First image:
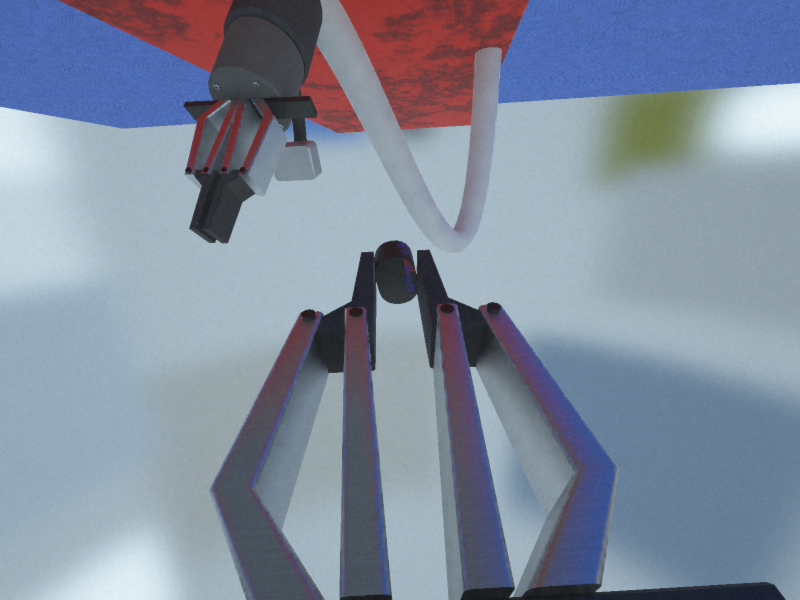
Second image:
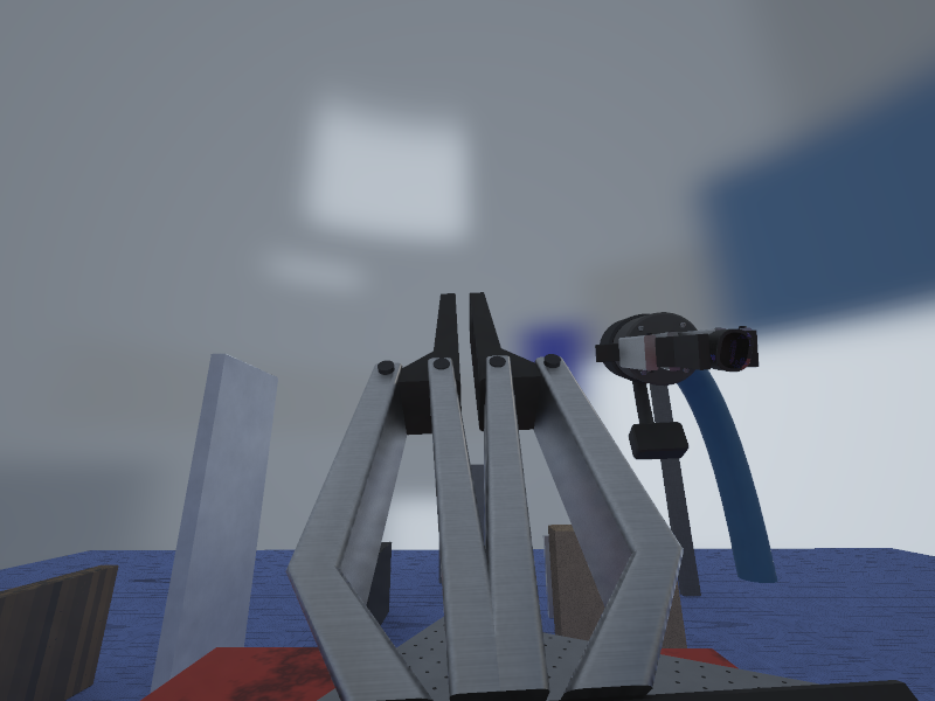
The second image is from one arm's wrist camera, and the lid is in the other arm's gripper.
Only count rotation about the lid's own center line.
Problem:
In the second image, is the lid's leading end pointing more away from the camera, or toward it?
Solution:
toward
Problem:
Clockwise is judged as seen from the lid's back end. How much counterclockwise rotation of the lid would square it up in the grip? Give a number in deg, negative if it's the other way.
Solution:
-12
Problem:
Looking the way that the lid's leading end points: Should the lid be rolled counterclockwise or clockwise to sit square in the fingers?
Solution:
clockwise
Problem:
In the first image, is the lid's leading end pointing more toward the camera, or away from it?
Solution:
away
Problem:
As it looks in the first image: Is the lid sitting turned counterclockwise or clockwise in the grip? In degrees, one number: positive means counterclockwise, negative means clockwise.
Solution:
+12
